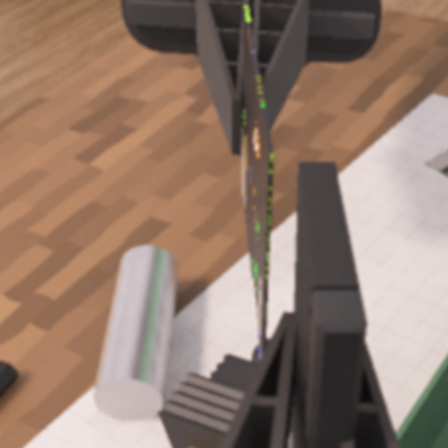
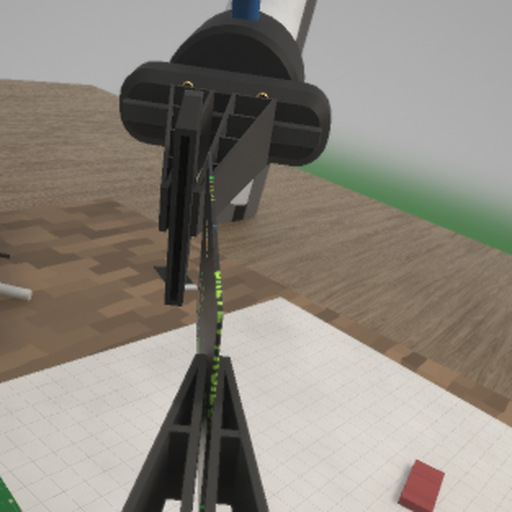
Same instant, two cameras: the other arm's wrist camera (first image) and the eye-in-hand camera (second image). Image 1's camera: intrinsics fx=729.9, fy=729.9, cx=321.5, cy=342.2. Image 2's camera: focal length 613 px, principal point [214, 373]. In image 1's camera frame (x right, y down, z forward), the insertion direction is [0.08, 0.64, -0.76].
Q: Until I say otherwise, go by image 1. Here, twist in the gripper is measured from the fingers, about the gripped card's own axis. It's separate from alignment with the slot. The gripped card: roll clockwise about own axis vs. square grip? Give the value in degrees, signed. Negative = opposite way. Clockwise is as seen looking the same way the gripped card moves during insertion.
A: 0

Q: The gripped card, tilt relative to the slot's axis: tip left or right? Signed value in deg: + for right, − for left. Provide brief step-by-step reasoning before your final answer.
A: Tip at [267, 280]
50 mm back along its center line: [251, 161]
If it were straight, that would be at [263, 165]
The difference has a component of 10.9 px left
At about 4.0 px/mm, that's 10.9 / 4.0 = 2.7 mm
Its back end leans asin(2.7 / 50) = 3° that way, so its tip points right
So: 3

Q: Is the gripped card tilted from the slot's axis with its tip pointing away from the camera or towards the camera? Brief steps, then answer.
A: Tip at [267, 280]
50 mm back along its center line: [251, 161]
If it were straight, that would be at [263, 165]
The difference has a component of 5.5 px towards the camera
At about 3.69 px/mm, that's 5.5 / 3.69 = 1.5 mm
Its back end leans asin(1.5 / 50) = 2° that way, so its tip points away from the camera
So: away

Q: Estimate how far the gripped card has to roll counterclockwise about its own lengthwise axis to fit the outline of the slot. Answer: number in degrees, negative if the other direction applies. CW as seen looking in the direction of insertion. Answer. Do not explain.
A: -1
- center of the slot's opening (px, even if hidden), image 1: [309, 305]
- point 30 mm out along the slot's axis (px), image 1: [301, 224]
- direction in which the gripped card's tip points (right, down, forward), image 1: [0.13, 0.66, -0.74]
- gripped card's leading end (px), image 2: [203, 241]
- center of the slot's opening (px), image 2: [178, 225]
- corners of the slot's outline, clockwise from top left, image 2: [180, 135], [189, 136], [177, 301], [169, 300]
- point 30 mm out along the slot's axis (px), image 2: [170, 272]
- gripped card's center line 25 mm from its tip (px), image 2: [204, 280]
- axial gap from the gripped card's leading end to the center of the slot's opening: 8.5 mm
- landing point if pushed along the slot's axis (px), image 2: [204, 228]
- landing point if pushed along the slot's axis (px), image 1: [267, 305]

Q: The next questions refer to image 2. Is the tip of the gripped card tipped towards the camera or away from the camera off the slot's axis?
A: away

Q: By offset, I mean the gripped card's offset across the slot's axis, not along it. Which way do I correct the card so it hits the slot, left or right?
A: left

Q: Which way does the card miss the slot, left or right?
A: right
